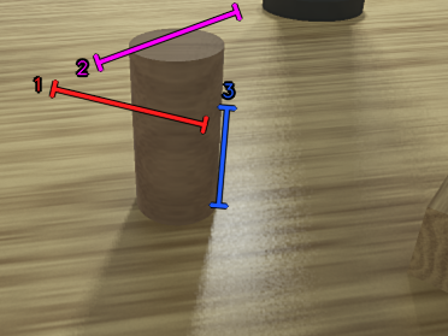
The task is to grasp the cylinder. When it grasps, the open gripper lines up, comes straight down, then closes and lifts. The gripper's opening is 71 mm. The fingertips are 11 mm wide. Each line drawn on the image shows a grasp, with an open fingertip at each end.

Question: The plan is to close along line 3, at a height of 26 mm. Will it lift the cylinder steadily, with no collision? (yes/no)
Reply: no
